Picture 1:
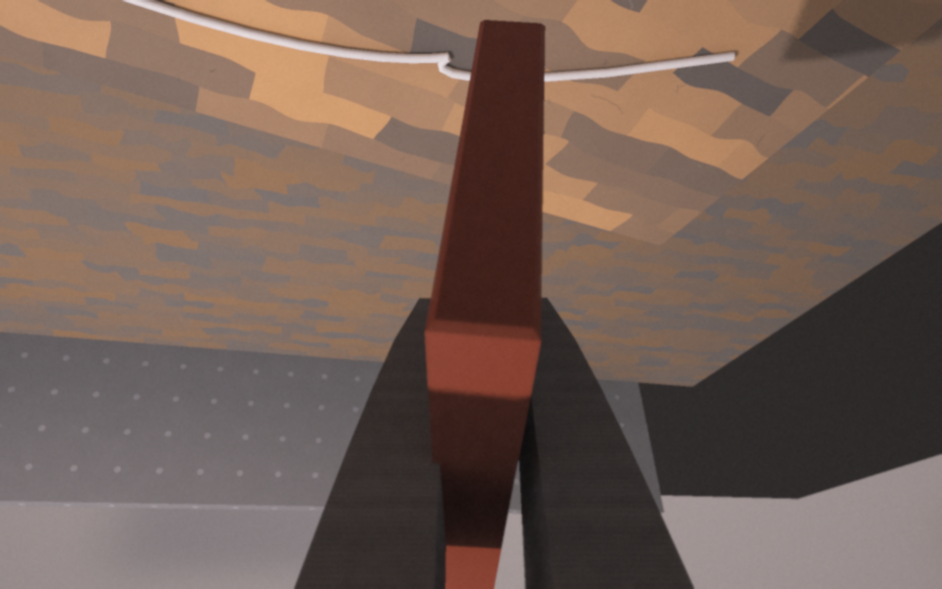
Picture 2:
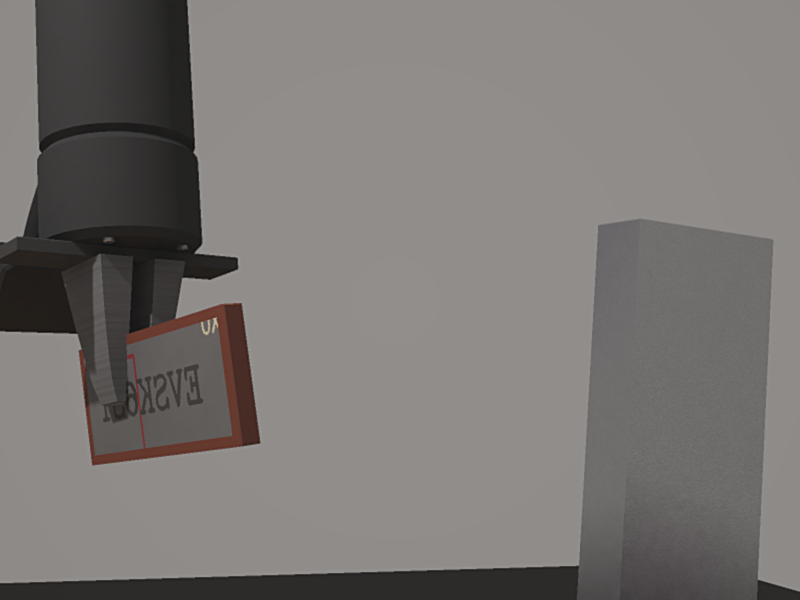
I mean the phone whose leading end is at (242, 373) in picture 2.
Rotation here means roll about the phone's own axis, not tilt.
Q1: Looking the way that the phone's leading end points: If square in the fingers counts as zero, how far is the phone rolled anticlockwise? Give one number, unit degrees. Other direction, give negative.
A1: -5
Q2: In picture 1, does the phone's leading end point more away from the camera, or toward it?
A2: Away
